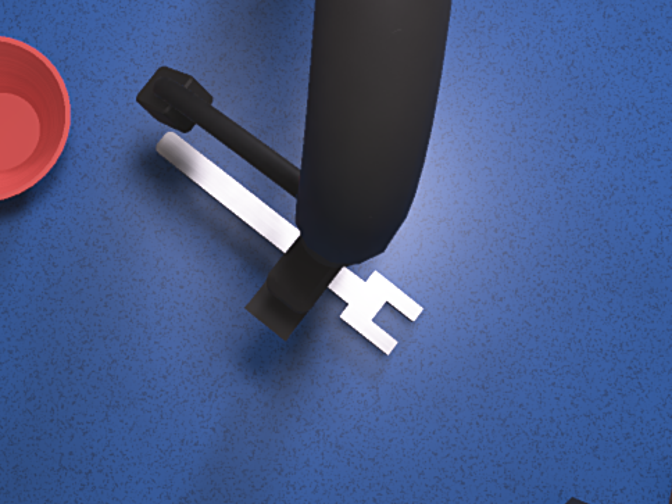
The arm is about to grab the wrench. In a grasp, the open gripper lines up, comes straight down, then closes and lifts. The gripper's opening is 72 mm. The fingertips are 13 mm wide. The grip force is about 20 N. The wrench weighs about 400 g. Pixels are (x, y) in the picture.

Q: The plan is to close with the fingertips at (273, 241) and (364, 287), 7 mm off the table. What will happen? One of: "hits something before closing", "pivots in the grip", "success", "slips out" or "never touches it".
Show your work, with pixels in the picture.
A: Way in: a finger hits the wrench at (362, 297).
Answer: hits something before closing
